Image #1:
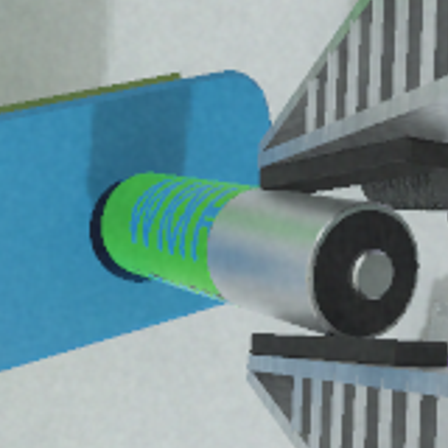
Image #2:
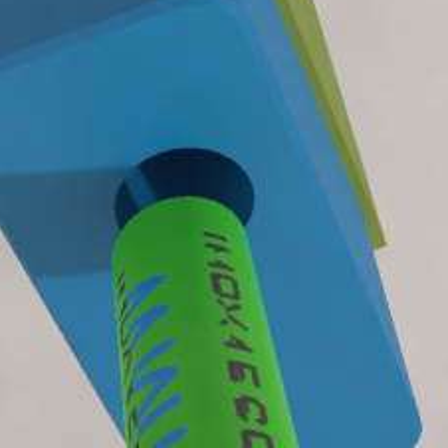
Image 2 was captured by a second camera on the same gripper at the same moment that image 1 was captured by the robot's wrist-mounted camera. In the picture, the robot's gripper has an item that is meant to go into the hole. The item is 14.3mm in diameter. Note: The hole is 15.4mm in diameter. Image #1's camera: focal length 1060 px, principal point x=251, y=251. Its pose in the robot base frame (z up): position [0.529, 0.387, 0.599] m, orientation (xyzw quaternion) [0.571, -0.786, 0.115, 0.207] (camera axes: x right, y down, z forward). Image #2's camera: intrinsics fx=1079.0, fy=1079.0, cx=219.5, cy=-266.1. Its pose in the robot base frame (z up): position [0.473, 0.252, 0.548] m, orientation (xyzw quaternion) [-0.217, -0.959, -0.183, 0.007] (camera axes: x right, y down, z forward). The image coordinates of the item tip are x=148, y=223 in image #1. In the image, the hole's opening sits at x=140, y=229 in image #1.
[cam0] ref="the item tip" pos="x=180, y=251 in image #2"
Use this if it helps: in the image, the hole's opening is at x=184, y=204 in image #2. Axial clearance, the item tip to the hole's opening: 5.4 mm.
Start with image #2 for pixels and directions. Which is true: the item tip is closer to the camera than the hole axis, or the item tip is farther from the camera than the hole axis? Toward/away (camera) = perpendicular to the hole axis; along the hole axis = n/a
Farther
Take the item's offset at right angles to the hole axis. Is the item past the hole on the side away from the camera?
Yes
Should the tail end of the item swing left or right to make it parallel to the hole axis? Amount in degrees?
4° left
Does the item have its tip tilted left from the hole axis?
Yes
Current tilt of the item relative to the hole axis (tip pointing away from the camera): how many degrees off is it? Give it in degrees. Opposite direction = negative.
5
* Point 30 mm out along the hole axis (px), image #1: x=231, y=238
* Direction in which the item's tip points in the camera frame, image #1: [-0.52, -0.12, 0.84]
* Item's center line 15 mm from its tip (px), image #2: x=199, y=370
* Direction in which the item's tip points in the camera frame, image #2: [-0.15, -0.27, 0.95]
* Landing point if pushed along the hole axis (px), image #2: x=177, y=212
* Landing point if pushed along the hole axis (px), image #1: x=134, y=222
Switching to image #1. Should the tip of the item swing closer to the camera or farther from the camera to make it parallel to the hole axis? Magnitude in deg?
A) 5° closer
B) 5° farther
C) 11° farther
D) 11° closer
B
